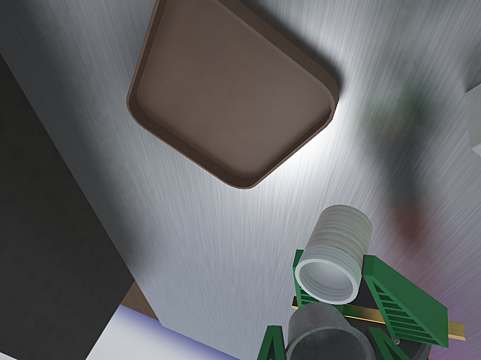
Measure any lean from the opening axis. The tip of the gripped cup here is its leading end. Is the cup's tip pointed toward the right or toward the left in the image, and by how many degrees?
Toward the left, 24°
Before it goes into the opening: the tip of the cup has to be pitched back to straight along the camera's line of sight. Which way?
Toward the lens
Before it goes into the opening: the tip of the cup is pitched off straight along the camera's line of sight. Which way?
Away from the lens
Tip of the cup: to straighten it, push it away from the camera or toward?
Toward
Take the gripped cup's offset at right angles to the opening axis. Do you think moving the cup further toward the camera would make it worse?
Yes
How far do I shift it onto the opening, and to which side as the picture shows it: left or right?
2.3 mm to the left
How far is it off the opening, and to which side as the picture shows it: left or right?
2.3 mm to the right
